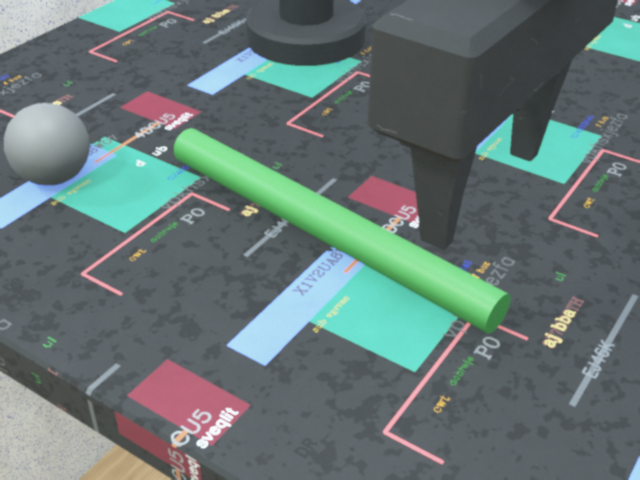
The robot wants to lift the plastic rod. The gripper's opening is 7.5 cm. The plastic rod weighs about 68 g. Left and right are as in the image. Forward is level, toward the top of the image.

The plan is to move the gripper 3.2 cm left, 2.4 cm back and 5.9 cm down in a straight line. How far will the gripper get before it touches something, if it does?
About 6.1 cm
